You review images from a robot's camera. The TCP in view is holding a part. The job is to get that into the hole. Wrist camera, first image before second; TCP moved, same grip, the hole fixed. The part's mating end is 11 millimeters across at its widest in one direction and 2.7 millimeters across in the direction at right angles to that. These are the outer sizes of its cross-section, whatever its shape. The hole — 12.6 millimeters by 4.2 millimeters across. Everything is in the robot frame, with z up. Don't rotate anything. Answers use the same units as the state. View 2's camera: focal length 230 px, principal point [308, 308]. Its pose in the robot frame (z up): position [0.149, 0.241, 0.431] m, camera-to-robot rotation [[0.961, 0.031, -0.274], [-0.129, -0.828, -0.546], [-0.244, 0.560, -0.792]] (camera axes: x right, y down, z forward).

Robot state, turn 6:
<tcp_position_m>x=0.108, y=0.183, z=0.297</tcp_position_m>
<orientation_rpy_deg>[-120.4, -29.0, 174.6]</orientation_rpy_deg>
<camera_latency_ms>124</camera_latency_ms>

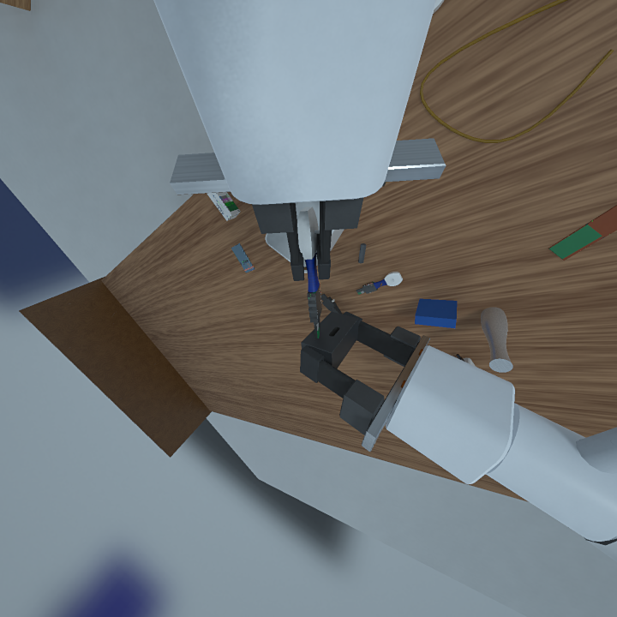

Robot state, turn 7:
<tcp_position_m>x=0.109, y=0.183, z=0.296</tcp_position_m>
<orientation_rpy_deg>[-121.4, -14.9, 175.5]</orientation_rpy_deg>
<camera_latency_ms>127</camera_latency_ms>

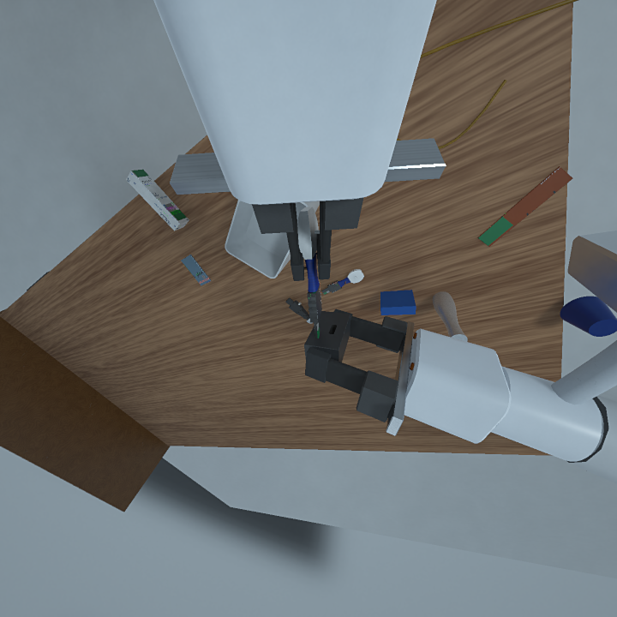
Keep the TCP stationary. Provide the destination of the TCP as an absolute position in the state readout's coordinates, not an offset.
x=0.109, y=0.183, z=0.296
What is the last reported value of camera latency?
127 ms
